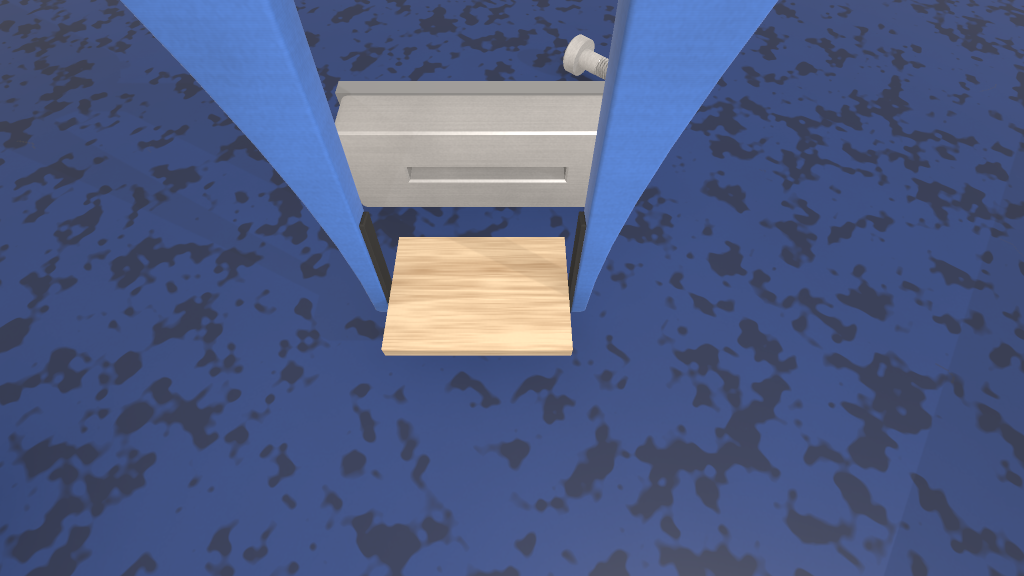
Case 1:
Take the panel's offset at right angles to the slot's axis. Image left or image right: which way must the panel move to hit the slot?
Image right
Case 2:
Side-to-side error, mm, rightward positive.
-0.7 mm
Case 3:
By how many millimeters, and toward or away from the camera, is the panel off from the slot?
2.8 mm away from the camera.
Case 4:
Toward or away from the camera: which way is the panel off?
Away from the camera
